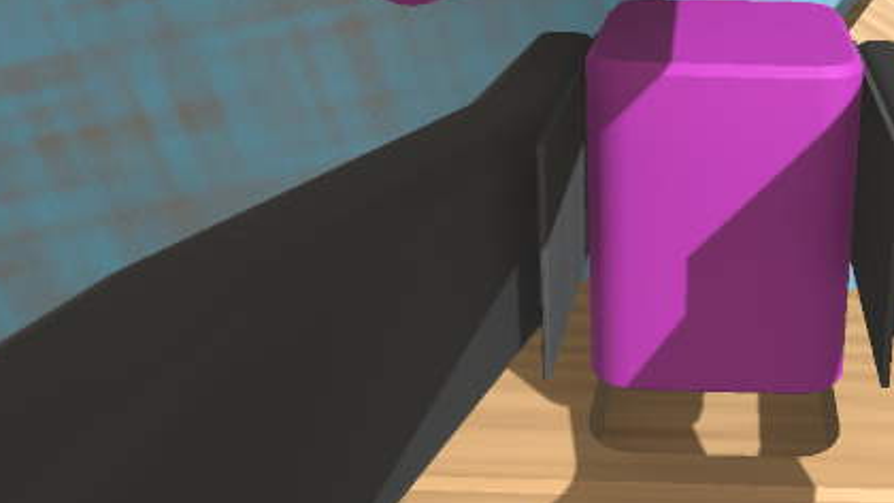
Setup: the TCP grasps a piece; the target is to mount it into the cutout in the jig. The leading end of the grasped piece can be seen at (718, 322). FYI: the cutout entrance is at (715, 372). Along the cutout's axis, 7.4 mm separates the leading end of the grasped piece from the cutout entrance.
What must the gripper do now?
It's lined up and straight, so push it straight in.

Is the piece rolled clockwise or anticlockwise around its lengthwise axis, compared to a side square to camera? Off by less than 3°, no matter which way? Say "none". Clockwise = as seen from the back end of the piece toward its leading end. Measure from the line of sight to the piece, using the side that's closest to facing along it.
none
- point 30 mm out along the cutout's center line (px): (721, 158)
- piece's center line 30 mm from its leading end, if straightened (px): (724, 100)
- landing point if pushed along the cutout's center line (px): (716, 372)
